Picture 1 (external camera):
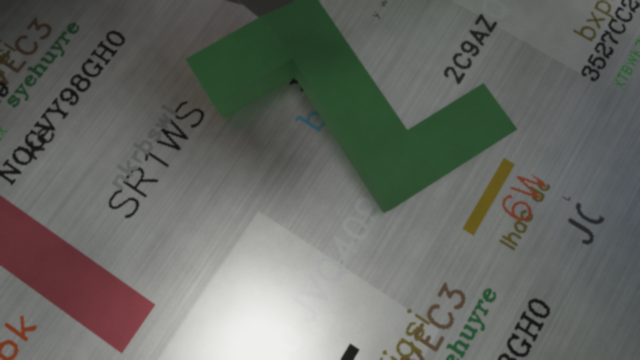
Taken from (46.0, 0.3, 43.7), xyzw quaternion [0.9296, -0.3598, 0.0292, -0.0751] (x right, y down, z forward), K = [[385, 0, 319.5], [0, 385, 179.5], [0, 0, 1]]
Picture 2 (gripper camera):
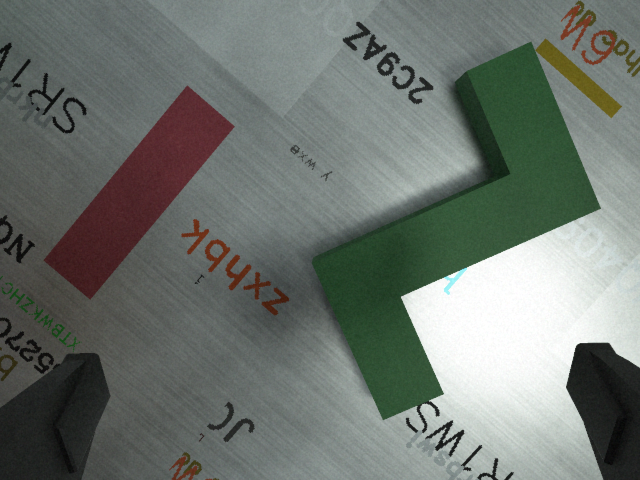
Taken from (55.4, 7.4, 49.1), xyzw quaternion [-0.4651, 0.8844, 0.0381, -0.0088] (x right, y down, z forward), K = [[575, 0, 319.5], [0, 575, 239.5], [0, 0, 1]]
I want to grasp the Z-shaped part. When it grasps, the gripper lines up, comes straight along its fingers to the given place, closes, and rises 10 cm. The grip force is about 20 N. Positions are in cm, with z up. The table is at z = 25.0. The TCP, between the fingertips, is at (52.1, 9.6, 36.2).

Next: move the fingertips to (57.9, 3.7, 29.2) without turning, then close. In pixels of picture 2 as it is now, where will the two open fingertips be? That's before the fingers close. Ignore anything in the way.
(223, 77) and (537, 68)

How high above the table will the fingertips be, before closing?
4.2 cm

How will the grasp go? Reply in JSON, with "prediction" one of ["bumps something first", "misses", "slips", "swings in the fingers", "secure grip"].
{"prediction": "misses"}

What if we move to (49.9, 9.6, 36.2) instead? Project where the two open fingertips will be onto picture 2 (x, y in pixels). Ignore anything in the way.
(161, 452) and (622, 444)

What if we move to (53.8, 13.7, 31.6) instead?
(25, 357) and (364, 350)
